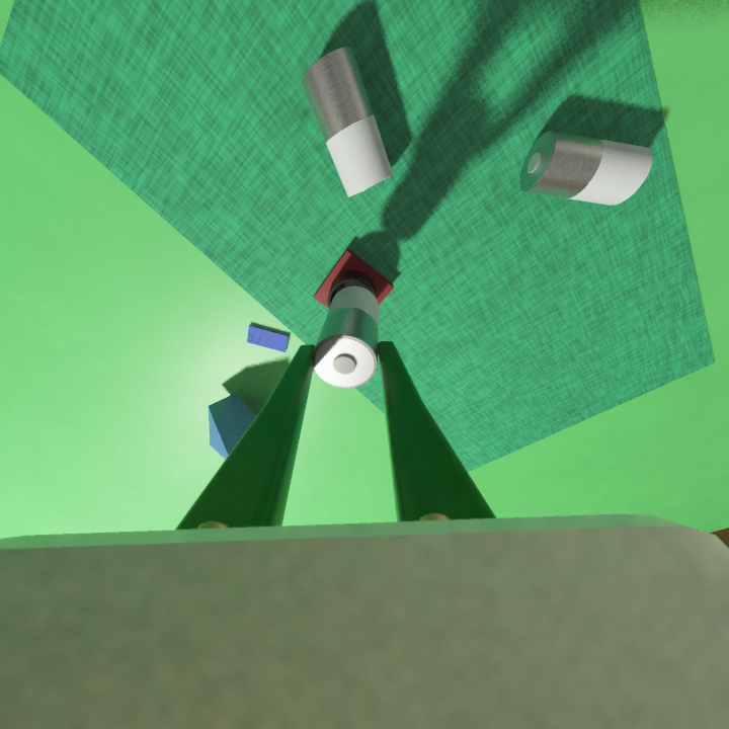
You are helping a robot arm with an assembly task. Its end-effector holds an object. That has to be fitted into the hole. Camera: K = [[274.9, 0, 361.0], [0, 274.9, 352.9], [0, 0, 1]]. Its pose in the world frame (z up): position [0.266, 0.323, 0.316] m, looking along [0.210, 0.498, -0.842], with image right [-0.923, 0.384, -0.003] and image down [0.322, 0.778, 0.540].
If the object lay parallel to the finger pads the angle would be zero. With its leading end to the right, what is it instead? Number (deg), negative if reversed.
+5

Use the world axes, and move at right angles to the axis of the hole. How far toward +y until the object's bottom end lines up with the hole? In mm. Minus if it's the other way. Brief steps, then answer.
Move to the right ≈ -1.8 mm, along [-0.89, 0.46, 0.00]
Move away from the viewer ≈ 5.0 mm, along [0.46, 0.89, 0.00]
y: -1.8 × 0.46 + 5.0 × 0.89 = 3.6 mm
So: +3.6

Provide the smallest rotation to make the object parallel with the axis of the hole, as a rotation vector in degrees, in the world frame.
[0, -4, 0]

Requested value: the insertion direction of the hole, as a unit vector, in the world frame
[0.00, 0.00, -1.00]

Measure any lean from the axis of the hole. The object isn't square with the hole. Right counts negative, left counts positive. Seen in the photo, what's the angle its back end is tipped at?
3°

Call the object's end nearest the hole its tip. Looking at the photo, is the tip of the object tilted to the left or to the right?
To the right.

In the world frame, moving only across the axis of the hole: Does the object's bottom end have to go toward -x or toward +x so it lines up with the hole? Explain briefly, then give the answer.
Move to the right ≈ -1.8 mm, along [-0.89, 0.46, 0.00]
Move away from the viewer ≈ 5.0 mm, along [0.46, 0.89, 0.00]
x: -1.8 × -0.89 + 5.0 × 0.46 = 3.9 mm
So: +x

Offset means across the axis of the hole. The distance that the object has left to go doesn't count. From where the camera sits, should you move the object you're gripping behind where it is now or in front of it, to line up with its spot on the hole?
Behind

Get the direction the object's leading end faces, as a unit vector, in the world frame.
[-0.07, -0.01, -1.00]

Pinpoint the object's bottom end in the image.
x=355, y=308

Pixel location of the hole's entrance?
x=352, y=302

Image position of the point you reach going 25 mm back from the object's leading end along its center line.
x=350, y=331

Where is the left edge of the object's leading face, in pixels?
x=331, y=306

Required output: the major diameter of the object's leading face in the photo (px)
48

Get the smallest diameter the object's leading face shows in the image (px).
43

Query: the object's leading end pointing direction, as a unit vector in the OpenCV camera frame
[0.06, -0.57, 0.82]

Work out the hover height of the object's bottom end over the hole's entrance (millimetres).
20.4

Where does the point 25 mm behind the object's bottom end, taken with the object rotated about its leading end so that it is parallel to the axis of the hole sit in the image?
x=353, y=330

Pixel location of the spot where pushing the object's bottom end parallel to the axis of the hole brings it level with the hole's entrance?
x=355, y=295
